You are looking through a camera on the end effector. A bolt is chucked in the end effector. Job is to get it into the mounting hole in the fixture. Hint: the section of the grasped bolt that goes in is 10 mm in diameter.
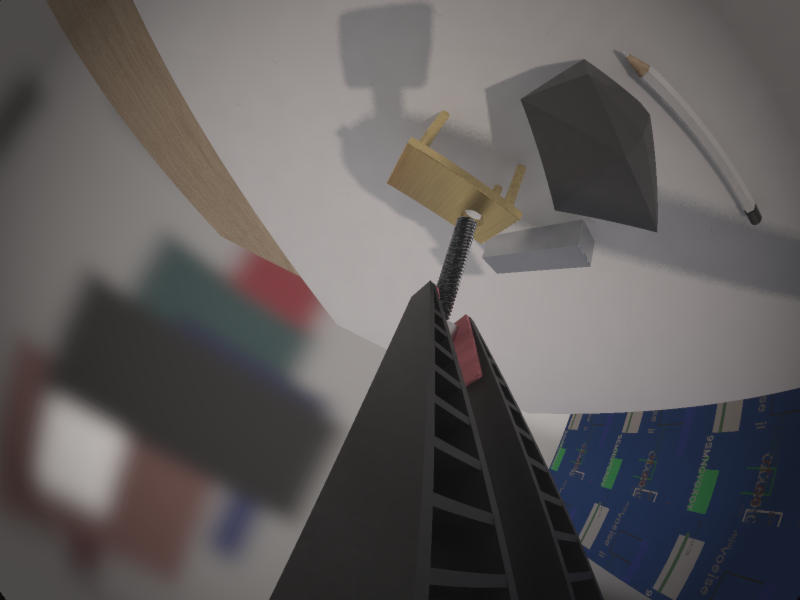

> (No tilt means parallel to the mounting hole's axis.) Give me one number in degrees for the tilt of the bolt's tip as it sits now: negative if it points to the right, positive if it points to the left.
+8°
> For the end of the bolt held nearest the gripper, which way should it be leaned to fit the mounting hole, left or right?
left
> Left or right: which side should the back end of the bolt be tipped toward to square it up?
Left
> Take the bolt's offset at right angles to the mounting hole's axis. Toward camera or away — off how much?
3.0 mm away from the camera.
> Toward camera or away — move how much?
3.0 mm toward the camera.
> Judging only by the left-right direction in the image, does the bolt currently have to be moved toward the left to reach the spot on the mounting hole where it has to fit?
No
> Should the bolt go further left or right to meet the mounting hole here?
right
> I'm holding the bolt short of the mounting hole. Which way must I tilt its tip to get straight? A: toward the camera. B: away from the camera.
B
